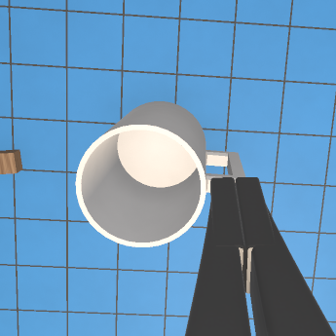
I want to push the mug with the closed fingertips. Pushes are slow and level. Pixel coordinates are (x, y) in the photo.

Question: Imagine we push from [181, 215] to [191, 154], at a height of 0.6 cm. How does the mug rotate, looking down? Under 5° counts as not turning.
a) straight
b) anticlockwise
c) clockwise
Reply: b

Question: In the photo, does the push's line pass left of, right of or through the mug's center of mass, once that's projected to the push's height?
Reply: Right of it

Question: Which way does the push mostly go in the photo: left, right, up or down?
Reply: up
